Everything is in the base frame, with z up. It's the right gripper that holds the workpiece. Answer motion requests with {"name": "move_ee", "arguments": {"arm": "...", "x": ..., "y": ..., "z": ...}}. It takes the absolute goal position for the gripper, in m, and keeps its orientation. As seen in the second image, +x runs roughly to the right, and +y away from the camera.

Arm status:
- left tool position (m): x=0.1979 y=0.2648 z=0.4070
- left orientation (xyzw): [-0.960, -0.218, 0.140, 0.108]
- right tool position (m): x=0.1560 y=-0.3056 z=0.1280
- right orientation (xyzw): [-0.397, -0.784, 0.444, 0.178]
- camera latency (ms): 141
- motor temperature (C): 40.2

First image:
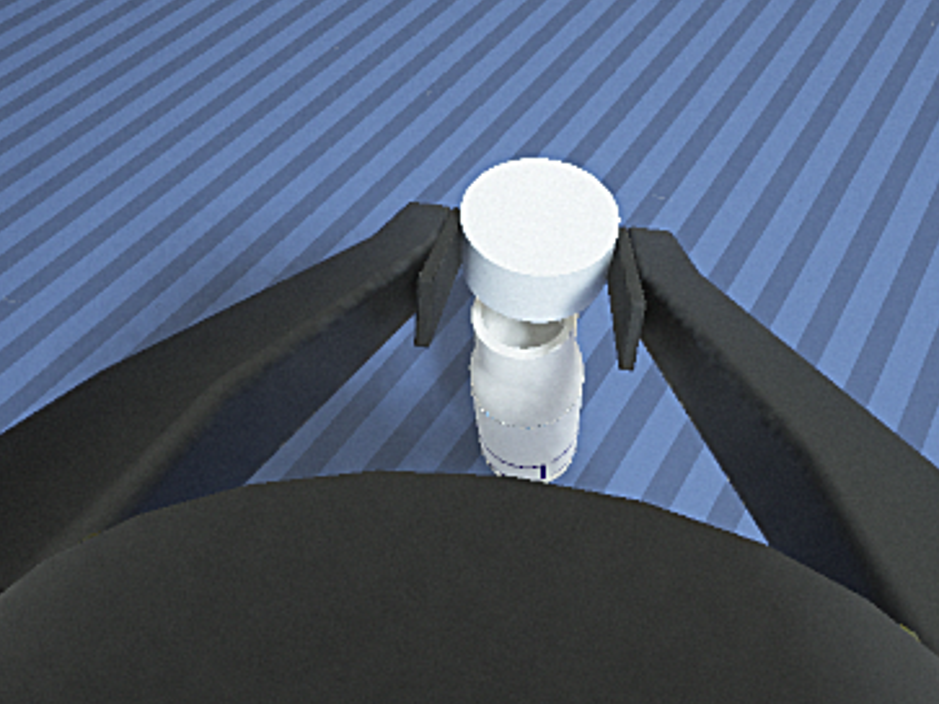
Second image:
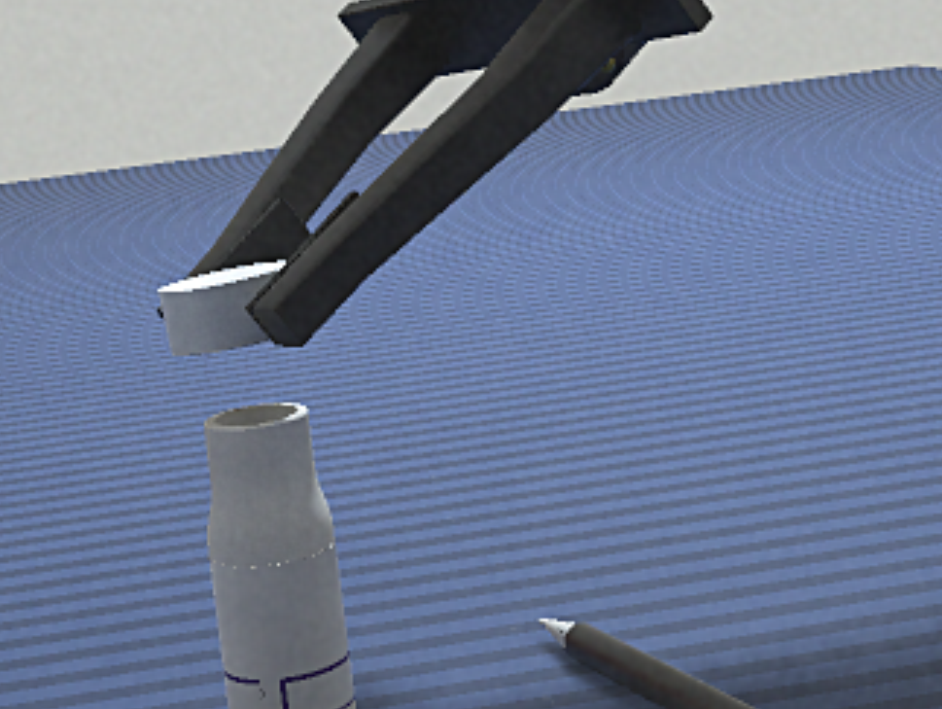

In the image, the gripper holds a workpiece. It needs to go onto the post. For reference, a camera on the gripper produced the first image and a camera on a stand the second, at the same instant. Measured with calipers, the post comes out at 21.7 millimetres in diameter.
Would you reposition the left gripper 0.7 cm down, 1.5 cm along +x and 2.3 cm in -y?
{"name": "move_ee", "arguments": {"arm": "left", "x": 0.2129, "y": 0.2418, "z": 0.4000}}
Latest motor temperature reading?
40.2 C
